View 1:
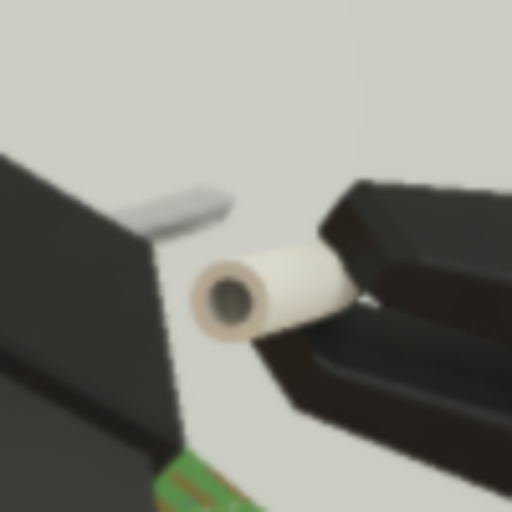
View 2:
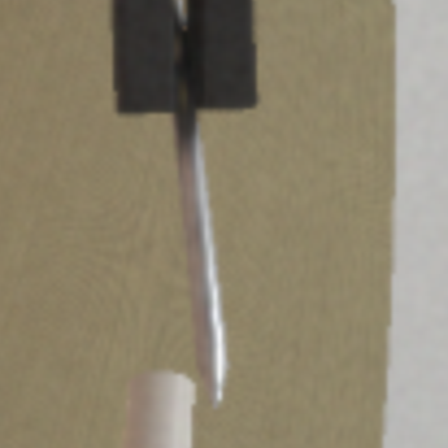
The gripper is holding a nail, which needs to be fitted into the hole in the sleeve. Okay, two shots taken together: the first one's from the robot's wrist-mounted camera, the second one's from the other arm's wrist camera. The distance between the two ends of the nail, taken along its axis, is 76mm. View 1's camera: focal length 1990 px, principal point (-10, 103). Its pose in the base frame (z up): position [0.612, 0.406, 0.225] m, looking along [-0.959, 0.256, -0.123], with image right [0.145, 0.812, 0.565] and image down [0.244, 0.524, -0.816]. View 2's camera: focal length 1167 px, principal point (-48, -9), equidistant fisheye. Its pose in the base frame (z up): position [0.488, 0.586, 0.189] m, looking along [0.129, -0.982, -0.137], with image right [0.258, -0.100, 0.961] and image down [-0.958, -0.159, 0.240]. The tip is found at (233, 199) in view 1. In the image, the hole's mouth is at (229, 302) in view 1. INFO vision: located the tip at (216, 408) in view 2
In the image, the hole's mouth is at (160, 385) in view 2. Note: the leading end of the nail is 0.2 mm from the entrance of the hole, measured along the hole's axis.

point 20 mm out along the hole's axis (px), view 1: (136, 326)
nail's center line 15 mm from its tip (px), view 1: (151, 223)
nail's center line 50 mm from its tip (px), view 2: (176, 51)
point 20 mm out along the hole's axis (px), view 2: (169, 221)
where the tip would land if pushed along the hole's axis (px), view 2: (216, 410)
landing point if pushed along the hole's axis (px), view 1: (234, 199)
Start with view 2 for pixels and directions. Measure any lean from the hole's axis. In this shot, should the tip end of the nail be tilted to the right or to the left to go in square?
It should be tilted to the left.
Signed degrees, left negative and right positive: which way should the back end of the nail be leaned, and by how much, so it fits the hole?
+6.5°
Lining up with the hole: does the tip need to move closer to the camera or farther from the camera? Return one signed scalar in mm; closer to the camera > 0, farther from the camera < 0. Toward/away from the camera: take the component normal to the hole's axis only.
5.6
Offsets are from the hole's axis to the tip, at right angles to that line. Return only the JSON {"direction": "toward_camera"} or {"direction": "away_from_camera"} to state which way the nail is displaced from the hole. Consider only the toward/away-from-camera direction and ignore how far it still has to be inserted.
{"direction": "away_from_camera"}
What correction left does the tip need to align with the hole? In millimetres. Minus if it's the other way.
5.7
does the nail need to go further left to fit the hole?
yes
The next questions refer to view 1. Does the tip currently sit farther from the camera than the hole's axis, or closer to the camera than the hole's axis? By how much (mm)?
closer, 2.1 mm
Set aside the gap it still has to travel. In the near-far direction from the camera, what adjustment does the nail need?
Move it farther from the camera.
